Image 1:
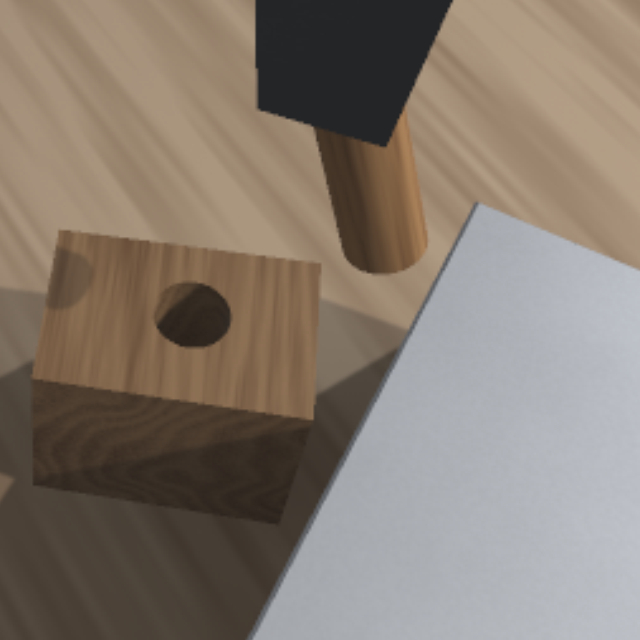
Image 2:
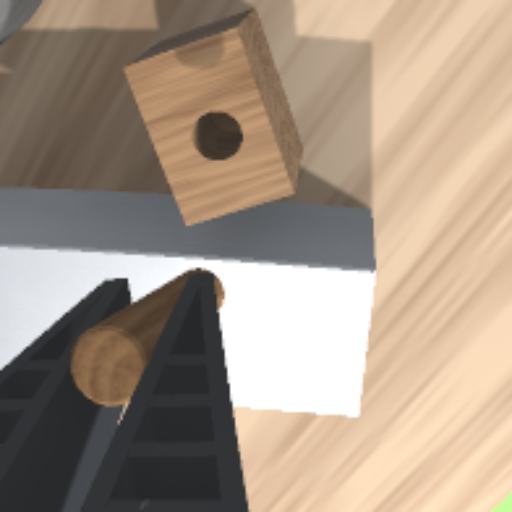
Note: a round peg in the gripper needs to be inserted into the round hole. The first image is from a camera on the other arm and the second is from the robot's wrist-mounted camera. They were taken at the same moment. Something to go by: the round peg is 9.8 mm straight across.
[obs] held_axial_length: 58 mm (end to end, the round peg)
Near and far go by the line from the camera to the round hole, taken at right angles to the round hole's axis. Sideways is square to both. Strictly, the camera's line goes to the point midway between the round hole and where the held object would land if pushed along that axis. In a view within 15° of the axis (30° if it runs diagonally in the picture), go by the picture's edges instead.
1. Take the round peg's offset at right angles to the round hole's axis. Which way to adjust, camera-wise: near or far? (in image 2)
Near.
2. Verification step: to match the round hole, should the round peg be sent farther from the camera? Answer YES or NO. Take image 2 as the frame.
NO
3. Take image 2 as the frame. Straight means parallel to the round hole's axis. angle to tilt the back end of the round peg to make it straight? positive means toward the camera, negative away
-17°
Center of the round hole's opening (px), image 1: [191, 314]
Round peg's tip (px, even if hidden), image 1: [385, 245]
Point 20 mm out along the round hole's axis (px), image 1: [204, 233]
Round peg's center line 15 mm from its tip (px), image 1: [367, 158]
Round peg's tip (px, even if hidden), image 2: [199, 293]
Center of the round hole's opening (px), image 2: [217, 136]
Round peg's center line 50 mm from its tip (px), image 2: [125, 352]
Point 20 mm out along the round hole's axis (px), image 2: [200, 165]
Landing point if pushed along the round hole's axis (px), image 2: [223, 229]
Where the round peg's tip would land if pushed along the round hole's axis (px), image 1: [340, 374]
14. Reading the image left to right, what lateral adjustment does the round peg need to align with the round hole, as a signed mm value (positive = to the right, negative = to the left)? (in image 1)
-21.5 mm
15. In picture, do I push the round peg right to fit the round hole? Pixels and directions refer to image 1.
No
